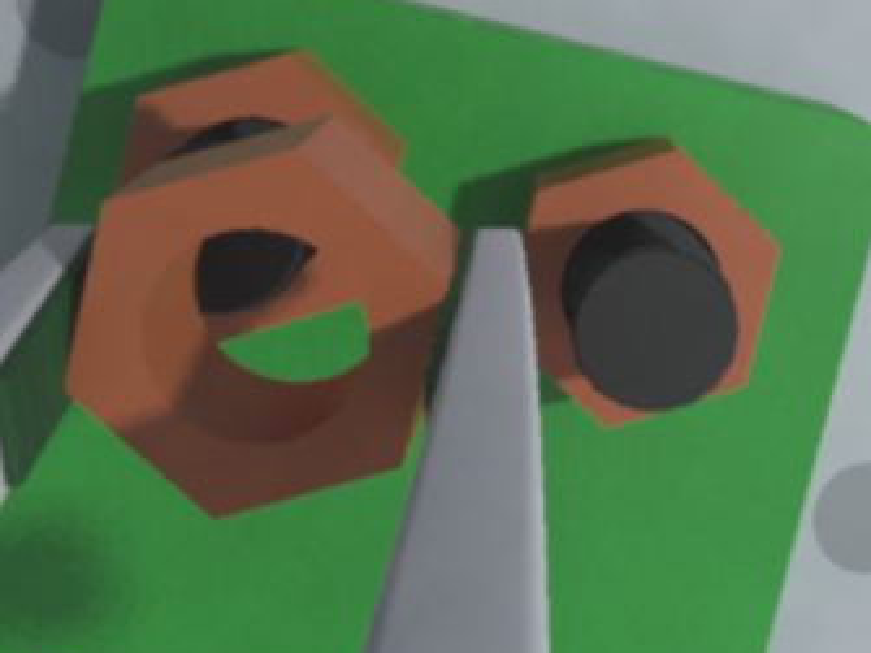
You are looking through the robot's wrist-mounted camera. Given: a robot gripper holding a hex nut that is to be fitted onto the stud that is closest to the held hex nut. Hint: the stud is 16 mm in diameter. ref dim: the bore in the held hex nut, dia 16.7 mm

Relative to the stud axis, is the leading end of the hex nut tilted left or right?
right
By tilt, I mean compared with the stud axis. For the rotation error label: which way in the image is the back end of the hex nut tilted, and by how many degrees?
Left, 5°
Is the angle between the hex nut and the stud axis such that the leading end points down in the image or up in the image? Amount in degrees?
up, 5°
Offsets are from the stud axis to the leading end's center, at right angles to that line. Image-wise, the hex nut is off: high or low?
Low
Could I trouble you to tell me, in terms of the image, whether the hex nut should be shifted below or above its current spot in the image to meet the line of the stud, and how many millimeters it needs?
Above, 3 mm
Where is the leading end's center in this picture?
[295, 284]
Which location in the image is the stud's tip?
[215, 231]
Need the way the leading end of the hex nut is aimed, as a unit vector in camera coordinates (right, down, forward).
[-0.04, -0.15, 0.99]
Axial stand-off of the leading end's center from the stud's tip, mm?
Unclear when looking along the axis: about 0 to 16 mm. A look from the side would settle it.
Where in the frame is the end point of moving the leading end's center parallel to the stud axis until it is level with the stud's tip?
[312, 261]
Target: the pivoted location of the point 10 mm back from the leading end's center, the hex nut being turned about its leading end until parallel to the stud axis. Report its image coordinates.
[277, 310]
